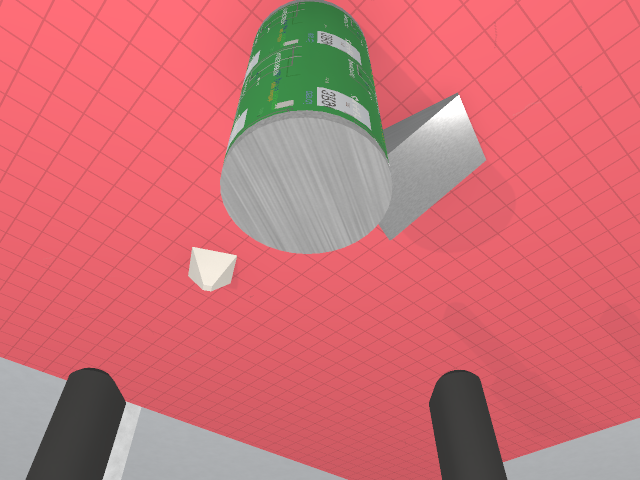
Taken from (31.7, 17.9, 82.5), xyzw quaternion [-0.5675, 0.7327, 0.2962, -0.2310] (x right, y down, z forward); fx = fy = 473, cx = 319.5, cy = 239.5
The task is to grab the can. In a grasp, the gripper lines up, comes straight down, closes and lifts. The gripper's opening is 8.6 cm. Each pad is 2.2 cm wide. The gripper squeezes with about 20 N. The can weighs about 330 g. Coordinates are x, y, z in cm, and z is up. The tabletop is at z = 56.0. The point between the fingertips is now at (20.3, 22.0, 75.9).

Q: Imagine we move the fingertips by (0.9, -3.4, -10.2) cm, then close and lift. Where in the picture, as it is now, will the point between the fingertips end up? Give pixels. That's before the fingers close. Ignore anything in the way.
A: (365, 135)

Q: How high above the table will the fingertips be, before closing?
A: 9.7 cm

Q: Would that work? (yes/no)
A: no

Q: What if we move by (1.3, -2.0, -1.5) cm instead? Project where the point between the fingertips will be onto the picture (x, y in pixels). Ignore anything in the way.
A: (334, 303)

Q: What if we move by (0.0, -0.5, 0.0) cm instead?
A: (292, 383)

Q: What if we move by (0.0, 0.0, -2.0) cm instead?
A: (281, 327)

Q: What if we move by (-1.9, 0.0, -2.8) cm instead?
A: (299, 339)

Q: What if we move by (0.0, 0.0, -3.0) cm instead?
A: (283, 301)

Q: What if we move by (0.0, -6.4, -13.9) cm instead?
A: (425, 94)

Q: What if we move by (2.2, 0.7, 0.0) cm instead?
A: (224, 347)
